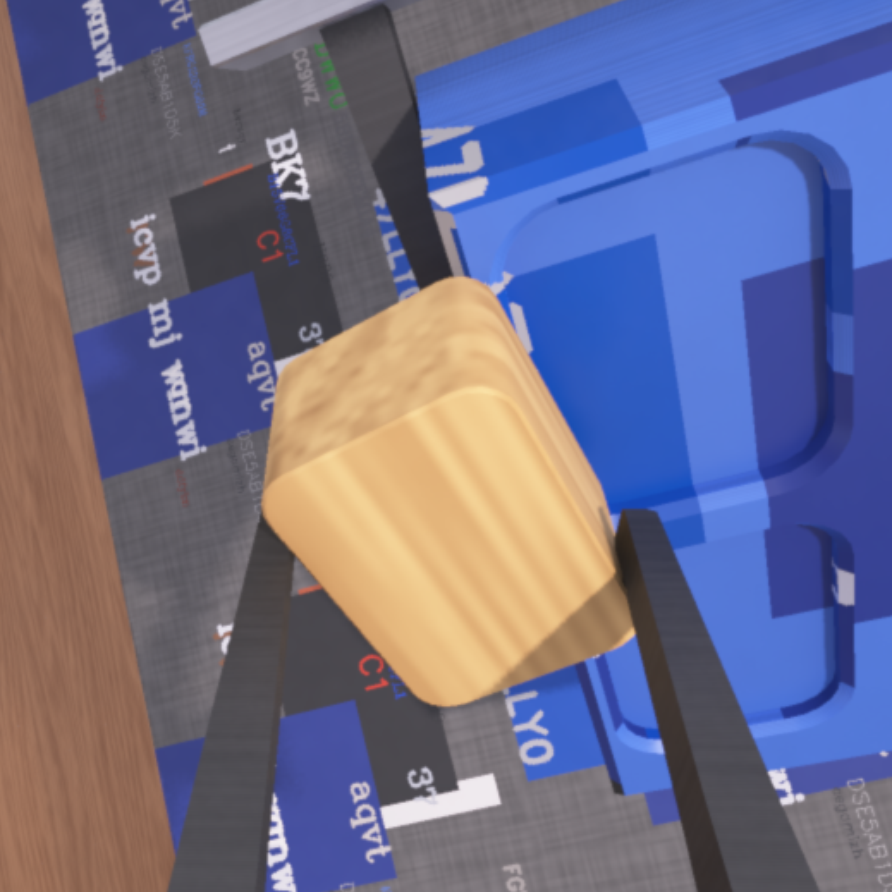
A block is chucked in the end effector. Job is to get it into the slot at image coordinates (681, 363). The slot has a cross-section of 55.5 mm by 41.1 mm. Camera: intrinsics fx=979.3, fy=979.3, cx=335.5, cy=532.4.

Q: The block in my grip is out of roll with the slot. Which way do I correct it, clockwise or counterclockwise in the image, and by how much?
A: Clockwise, by 11.7°.

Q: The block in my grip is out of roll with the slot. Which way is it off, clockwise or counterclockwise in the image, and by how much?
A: Counterclockwise, by 11.7°.

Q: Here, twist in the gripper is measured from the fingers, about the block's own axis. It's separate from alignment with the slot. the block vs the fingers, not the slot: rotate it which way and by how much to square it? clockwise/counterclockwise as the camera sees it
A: clockwise, 31.3°

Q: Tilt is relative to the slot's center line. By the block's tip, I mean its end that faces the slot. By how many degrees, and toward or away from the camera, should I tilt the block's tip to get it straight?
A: 2.6 degrees, toward the camera.

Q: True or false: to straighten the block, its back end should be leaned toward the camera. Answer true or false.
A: false

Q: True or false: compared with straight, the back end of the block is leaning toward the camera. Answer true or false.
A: true

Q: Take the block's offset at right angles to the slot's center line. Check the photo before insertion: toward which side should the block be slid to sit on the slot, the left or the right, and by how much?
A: The right, 34.6 mm

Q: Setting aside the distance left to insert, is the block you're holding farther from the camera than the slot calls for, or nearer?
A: Farther

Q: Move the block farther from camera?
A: No
